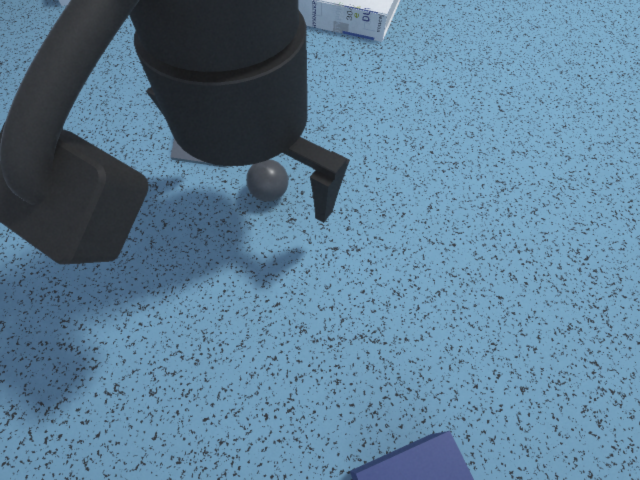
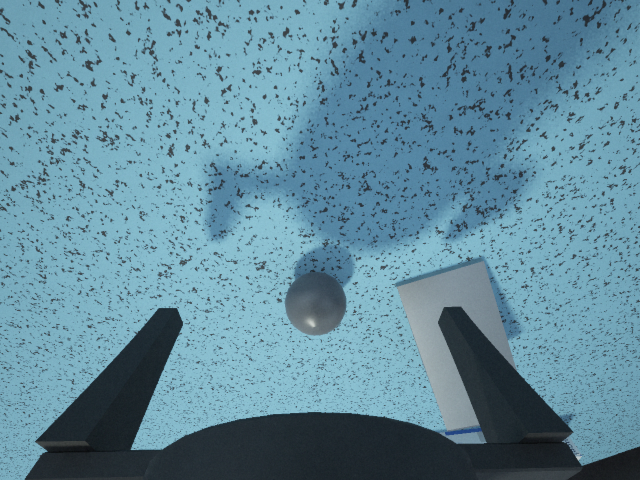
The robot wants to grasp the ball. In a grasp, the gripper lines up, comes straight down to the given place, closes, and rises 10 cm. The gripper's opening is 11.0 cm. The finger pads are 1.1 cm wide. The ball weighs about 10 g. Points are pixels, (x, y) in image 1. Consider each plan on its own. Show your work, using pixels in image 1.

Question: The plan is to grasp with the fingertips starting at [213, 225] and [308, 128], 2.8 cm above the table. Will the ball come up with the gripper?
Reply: Way in: clear.
The fingers overlap it by 0.4 cm from their tips.
They meet a corner or a slope.
That's too steep for friction to hold.
Answer: No.

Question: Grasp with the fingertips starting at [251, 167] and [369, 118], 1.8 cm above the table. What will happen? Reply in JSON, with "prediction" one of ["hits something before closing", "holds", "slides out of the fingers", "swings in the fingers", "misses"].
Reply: Way in: a finger hits the ball at [252, 165].
Answer: {"prediction": "hits something before closing"}
